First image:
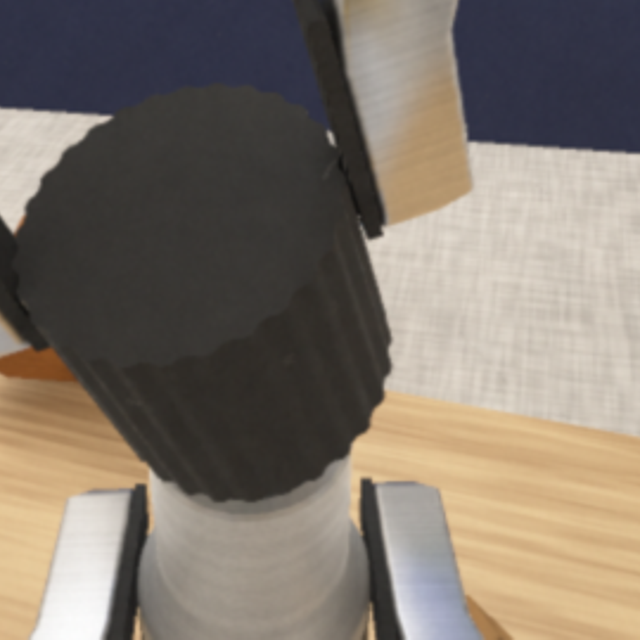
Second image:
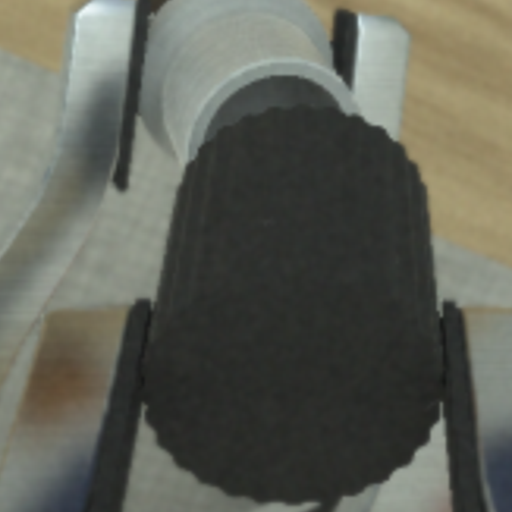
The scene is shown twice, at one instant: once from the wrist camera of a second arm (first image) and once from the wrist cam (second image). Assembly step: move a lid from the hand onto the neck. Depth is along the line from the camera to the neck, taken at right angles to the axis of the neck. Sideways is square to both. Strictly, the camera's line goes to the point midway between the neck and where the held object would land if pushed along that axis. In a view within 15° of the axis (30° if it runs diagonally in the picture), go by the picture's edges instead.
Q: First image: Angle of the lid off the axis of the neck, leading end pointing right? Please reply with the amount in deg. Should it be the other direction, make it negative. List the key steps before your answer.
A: Leading end at [252, 357]
20 mm back along its center line: [185, 225]
If it were straight, that would be at [247, 169]
The difference has a component of 62.0 px left
At about 13.05 px/mm, that's 62.0 / 13.05 = 4.8 mm
Its tail end leans asin(4.8 / 20) = 14° that way, so its leading end points right
Answer: 14
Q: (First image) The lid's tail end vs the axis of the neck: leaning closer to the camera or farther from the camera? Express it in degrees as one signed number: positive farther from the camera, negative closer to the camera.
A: -16
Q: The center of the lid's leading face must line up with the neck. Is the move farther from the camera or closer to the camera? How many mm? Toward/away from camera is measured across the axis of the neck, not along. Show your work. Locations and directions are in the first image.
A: The first image: leading end at [252, 357], neck at [250, 427]
The second image: leading end at [302, 211], neck at [276, 148]
Let g be the gap along the axis, d the offset away from the first image's camera, and s the offset to the right in the first image
s ≈ 0.4 mm
In the first image it looks 5.8 mm out along the axis: 0.67 g + 0.75 d = 5.8
In the second image it looks 6.5 mm out along the axis: 0.45 g - 0.73 d + 0.51 s = 6.5
Solving: g = 10.8 mm, d = -1.9 mm
Answer: Farther, 1.9 mm
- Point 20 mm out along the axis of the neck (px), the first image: [245, 262]
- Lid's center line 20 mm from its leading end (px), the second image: [294, 372]
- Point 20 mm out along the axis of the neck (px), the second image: [325, 235]
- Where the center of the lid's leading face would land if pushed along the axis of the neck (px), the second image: [277, 166]
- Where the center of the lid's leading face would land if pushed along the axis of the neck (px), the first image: [254, 444]
